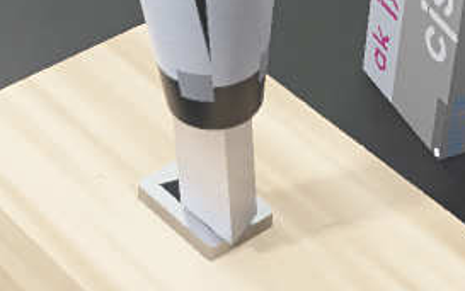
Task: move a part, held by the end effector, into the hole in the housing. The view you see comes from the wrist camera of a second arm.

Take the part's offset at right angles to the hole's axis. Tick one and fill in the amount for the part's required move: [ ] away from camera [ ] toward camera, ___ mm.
Away from camera, 3 mm

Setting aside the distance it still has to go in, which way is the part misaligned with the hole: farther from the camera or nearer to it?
Nearer

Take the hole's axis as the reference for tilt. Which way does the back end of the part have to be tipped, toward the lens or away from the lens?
Away from the lens

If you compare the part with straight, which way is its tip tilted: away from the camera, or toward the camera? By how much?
Away from the camera, 3 degrees

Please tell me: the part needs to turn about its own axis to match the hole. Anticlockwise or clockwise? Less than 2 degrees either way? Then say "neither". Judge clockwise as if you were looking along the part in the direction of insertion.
neither

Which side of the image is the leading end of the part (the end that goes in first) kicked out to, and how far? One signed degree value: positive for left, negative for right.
-5°

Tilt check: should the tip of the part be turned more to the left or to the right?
left
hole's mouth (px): (205, 196)
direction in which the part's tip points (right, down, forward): [0.04, 0.80, 0.60]

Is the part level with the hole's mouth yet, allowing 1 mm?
yes
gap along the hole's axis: 1 mm
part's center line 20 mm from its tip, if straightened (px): (232, 72)
